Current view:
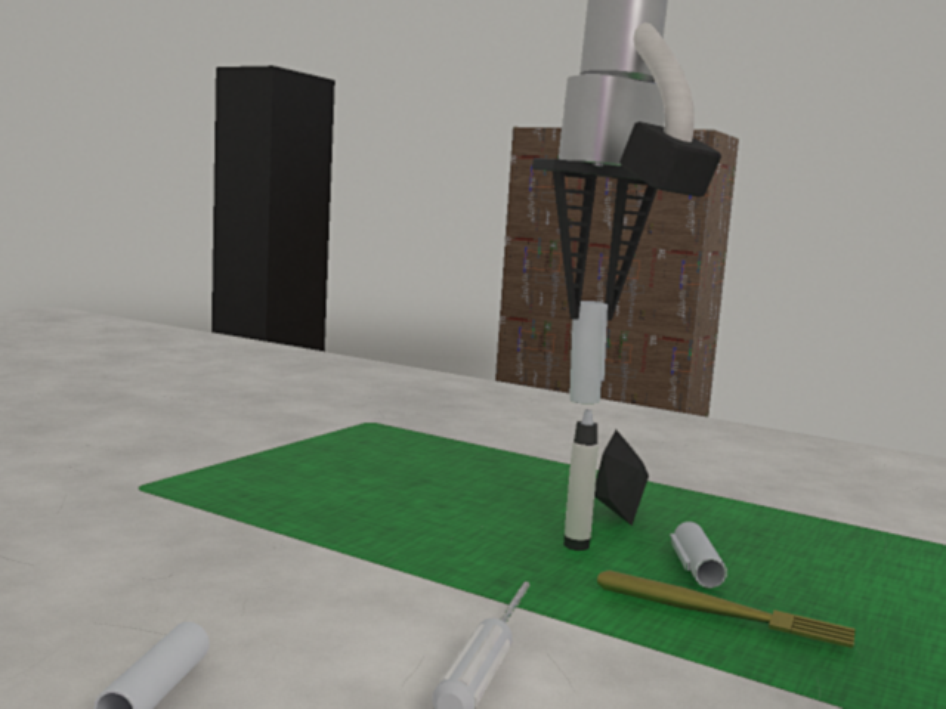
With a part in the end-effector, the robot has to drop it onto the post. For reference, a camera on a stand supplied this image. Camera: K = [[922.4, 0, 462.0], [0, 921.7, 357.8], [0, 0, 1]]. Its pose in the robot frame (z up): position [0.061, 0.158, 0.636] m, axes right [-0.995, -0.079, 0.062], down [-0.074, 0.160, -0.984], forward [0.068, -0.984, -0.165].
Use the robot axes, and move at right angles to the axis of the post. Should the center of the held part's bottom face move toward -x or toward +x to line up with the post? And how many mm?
-x, 2.6 mm
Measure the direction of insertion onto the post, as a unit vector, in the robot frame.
[0.00, 0.00, -1.00]
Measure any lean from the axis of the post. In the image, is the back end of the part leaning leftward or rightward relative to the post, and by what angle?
Leftward, 2°
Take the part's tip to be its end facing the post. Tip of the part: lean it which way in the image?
Left
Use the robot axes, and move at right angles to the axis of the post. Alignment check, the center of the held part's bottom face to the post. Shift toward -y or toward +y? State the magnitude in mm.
Hard to tell from this view: probably between 4.0 mm -y and 12.0 mm +y. I'd look again from closer, or from another side.
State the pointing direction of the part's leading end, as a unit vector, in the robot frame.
[-0.04, 0.01, -1.00]
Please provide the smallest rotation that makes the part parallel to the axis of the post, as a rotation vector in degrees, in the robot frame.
[0, -2, 0]
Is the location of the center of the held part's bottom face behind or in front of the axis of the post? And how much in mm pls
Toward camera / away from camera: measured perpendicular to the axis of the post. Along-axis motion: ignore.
Hard to tell from this view: probably between 14.0 mm in front and 3.0 mm behind. I'd look again from closer, or from another side.
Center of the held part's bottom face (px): [584, 401]
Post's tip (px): [588, 410]
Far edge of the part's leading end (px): [585, 398]
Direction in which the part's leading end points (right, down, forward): [-0.02, 0.99, 0.16]
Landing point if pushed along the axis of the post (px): [583, 410]
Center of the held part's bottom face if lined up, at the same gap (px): [589, 400]
